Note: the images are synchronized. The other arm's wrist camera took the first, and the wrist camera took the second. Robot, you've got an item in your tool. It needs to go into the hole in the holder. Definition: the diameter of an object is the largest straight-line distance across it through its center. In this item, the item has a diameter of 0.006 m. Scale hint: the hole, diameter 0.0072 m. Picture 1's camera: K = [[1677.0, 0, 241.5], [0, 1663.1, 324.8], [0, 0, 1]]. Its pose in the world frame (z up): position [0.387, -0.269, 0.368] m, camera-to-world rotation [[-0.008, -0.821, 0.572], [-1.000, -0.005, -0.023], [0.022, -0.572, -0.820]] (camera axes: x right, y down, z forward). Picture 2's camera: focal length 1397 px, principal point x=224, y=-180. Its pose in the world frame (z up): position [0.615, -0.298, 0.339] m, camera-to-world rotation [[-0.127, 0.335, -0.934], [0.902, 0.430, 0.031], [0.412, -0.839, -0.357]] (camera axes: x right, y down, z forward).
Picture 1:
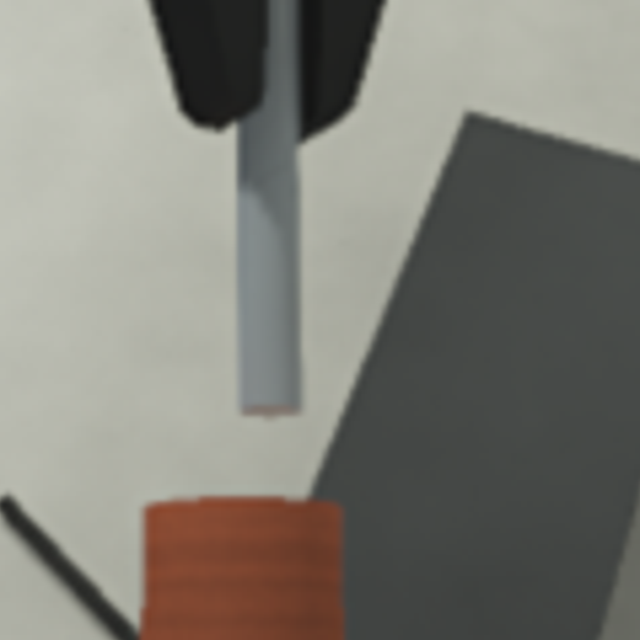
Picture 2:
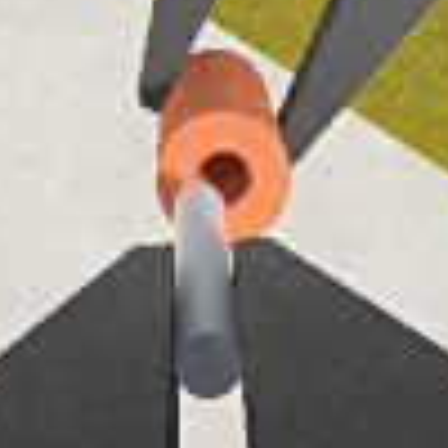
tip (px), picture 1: x=270, y=411
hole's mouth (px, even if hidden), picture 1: x=242, y=509
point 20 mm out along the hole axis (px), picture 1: x=242, y=295
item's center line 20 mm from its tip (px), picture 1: x=268, y=206
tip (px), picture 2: x=198, y=206
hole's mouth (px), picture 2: x=223, y=179
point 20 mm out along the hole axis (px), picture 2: x=228, y=224
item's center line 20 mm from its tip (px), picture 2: x=202, y=257
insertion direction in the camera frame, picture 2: [-0.03, -0.01, 1.00]
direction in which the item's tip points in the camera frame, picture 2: [-0.04, -0.01, 1.00]
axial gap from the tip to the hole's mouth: 9.4 mm
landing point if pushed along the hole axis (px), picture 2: x=197, y=185
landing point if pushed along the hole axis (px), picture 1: x=271, y=512
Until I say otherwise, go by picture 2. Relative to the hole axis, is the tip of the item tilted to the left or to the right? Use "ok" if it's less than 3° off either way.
ok
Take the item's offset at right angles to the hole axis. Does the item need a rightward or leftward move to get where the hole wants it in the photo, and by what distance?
Rightward, 3.4 mm
